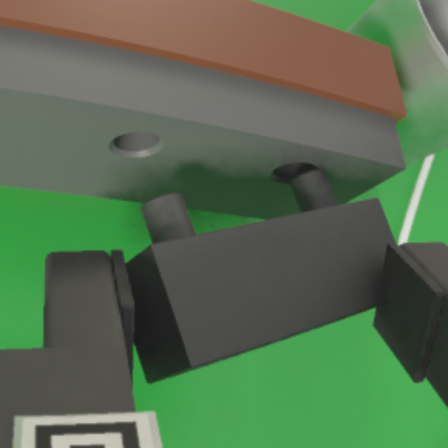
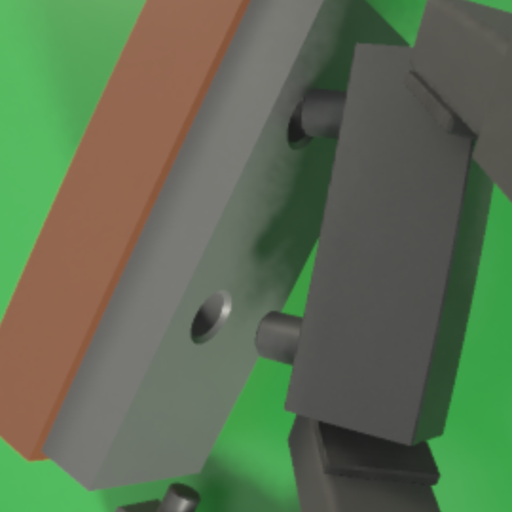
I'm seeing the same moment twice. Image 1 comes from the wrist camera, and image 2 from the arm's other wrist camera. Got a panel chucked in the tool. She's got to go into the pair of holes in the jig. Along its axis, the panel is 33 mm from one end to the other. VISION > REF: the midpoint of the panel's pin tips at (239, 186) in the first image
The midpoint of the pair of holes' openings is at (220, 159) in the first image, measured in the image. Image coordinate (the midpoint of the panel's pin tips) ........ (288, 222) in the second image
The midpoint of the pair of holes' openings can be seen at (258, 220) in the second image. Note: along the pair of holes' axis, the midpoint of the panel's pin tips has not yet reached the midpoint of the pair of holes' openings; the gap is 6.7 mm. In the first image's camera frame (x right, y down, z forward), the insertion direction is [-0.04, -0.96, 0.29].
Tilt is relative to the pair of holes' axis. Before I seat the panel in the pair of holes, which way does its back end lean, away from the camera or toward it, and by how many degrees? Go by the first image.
Away from the camera, by 10 degrees.
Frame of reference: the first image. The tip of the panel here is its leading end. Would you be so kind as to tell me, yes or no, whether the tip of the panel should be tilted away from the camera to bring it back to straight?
Yes
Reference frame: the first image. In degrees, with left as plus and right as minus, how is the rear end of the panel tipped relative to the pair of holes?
-13°
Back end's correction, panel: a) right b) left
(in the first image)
b
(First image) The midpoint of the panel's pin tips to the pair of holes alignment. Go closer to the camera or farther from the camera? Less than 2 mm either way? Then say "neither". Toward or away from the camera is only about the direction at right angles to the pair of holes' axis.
neither
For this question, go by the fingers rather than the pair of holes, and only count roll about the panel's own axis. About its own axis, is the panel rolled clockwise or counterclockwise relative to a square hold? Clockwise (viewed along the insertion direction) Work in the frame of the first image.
clockwise
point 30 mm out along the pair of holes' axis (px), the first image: (236, 295)
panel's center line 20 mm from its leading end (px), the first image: (271, 275)
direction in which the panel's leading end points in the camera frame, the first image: [-0.30, -0.94, 0.17]
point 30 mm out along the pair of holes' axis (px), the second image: (396, 295)
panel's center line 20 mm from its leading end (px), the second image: (394, 240)
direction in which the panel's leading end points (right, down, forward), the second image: [-0.82, -0.16, 0.55]
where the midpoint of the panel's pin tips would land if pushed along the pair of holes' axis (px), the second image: (258, 206)
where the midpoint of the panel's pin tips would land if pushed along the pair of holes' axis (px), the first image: (235, 157)
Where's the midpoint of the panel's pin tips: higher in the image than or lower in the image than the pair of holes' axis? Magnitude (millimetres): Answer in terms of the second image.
2 mm higher
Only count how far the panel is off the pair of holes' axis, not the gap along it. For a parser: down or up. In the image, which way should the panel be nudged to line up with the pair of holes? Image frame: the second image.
down
